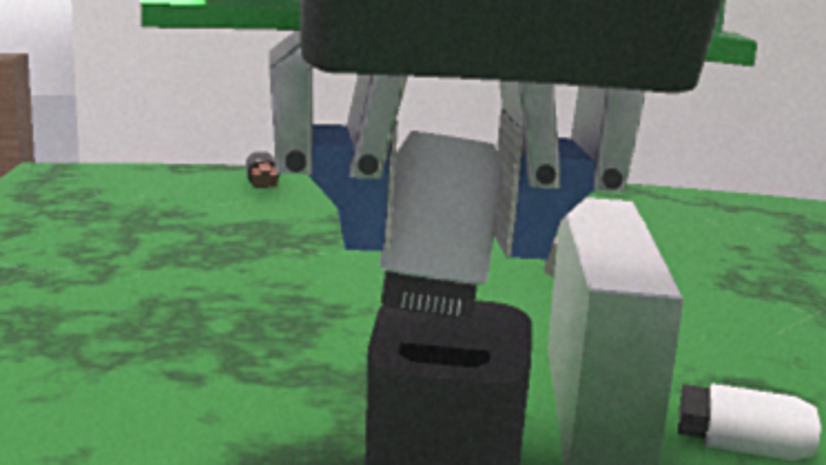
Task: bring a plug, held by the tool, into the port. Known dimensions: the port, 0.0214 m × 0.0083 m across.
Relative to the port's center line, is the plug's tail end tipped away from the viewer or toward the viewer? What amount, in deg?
23 degrees away
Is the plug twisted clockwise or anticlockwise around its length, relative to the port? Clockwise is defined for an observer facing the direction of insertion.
Anticlockwise
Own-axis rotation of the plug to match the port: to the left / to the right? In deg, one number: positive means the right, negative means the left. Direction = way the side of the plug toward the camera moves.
-12
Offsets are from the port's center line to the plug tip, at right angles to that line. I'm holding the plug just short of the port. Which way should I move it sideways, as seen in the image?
Right.
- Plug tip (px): x=427, y=311
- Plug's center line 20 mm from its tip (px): x=440, y=224
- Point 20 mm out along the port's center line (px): x=448, y=278
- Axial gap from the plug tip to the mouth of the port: 11.0 mm
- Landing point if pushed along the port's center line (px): x=425, y=353
